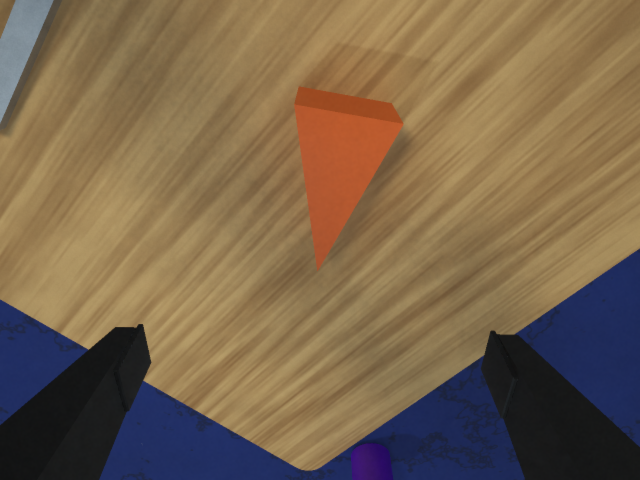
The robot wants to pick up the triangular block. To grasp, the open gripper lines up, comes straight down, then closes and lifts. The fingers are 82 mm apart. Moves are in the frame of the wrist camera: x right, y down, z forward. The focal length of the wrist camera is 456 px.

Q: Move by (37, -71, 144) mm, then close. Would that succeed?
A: No
